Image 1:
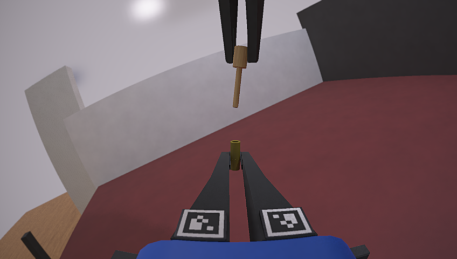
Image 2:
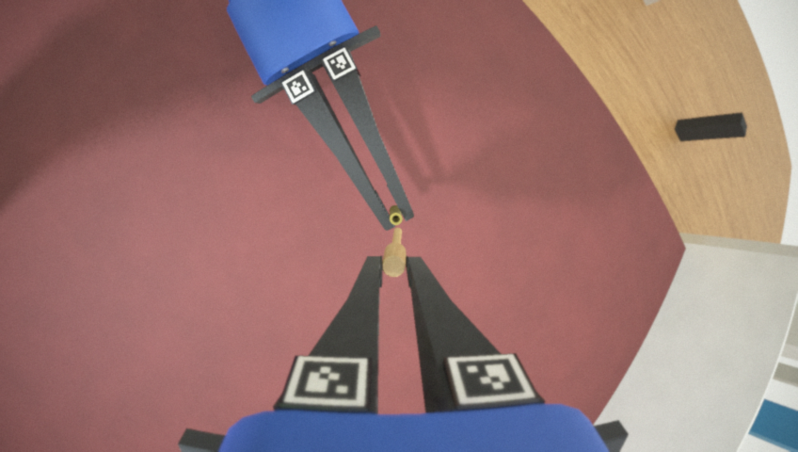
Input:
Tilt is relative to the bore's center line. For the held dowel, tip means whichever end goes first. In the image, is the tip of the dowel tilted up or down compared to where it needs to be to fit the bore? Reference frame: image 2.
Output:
up

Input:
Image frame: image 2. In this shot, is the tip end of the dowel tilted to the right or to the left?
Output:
It's tilted to the right.
